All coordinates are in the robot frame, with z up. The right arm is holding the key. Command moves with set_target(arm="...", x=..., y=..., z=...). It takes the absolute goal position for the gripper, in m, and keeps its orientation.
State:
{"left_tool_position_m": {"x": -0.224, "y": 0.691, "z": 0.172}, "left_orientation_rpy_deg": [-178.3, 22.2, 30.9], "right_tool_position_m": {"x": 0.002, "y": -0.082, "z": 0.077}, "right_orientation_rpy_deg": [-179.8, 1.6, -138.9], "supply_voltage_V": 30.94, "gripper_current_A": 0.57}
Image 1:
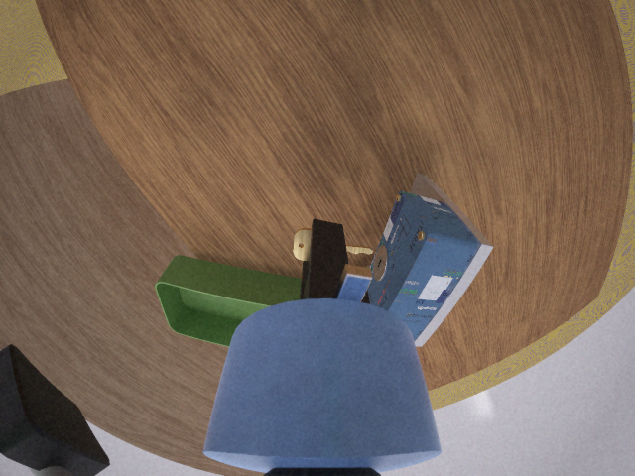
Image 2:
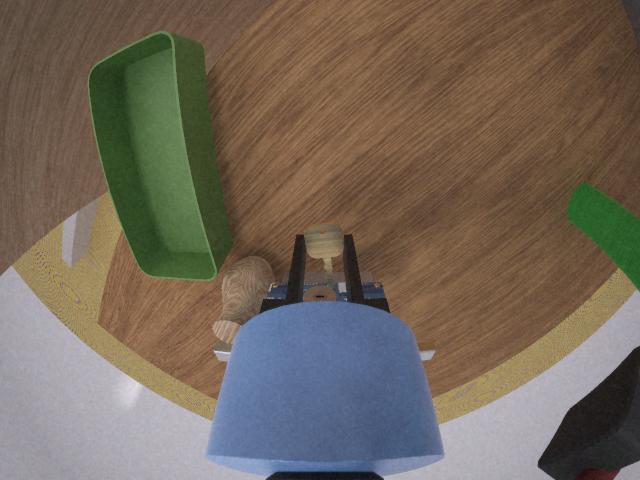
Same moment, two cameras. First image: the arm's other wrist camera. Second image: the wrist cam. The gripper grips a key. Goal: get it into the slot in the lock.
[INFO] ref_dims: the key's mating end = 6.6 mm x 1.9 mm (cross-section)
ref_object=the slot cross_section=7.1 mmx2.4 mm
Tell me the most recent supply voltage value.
30.94 V

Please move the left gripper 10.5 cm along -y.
set_target(arm="left", x=-0.224, y=0.586, z=0.172)
